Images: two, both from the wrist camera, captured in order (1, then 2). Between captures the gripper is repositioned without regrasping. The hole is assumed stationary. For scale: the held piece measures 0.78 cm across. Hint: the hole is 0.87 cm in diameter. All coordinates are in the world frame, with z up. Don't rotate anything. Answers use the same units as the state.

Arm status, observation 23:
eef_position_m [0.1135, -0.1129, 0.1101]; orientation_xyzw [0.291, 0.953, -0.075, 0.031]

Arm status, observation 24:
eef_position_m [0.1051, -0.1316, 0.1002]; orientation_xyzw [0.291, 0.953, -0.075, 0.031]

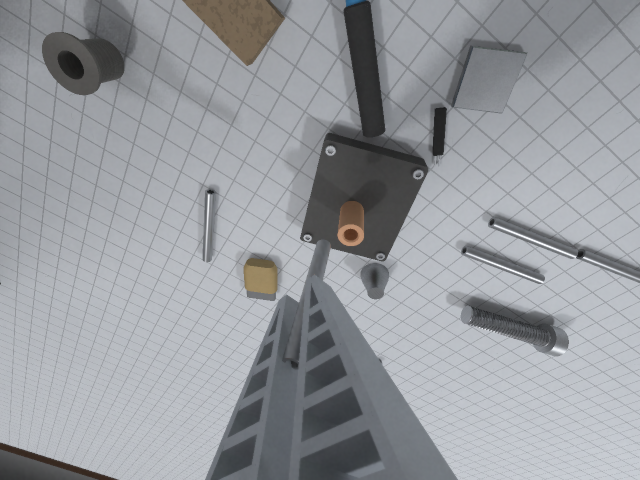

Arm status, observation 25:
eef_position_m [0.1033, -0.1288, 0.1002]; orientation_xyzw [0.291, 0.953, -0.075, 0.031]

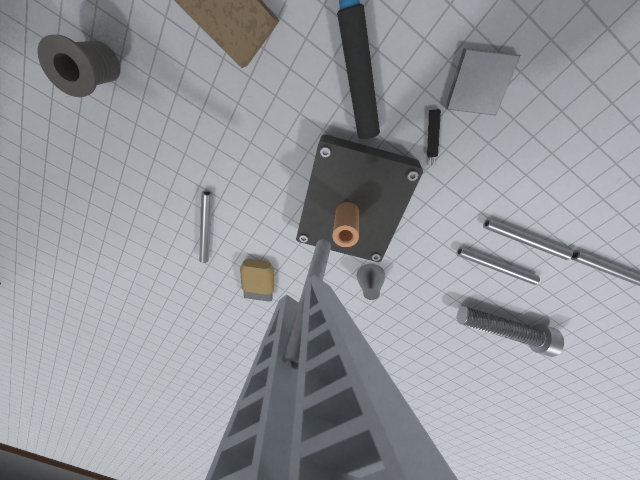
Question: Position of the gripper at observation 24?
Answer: [0.1051, -0.1316, 0.1002]

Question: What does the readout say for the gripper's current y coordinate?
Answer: -0.1288
